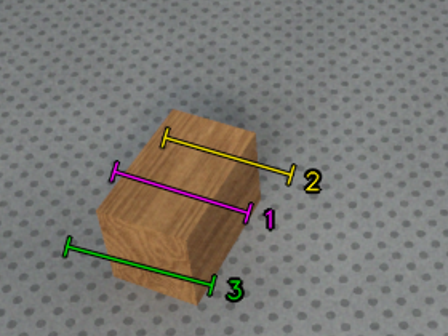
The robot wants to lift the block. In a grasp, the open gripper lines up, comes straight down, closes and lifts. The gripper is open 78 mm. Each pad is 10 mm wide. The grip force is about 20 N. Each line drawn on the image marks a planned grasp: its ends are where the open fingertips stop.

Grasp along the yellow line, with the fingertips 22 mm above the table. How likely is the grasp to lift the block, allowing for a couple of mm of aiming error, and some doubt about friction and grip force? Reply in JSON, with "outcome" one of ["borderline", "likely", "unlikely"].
{"outcome": "unlikely"}
